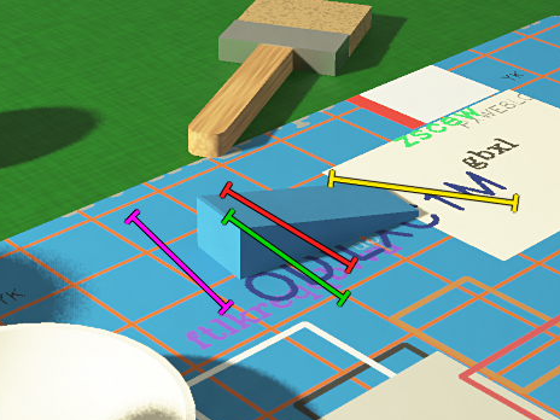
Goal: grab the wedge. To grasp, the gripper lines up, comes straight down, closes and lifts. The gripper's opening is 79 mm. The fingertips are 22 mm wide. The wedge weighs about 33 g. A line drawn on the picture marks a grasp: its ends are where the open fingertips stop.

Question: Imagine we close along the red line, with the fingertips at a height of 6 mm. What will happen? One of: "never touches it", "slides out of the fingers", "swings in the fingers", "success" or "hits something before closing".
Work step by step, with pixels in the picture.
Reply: Open fingertips: [226, 189] and [351, 265]
Way in: clear.
The fingers overlap it by 13 mm from their tips.
Width at the pads: 32 mm
Once gripped, the pads press on it head-on.
Weight: about 33 g
Center of mass: [287, 222], 0 mm horizontally from the middle of where it's gripped
The pads can hold that.
Answer: success
